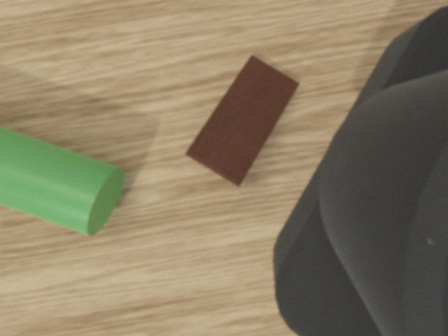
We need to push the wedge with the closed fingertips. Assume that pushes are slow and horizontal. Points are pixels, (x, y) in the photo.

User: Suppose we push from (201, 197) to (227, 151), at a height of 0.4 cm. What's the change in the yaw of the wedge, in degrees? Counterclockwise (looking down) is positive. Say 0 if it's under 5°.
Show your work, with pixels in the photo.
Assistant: In the photo, it goes mostly up.
The center of mass is at (238, 130).
The push's line passes through the center of mass.
Pushing up, through the center of mass, slides it with almost no turn.
Answer: 0
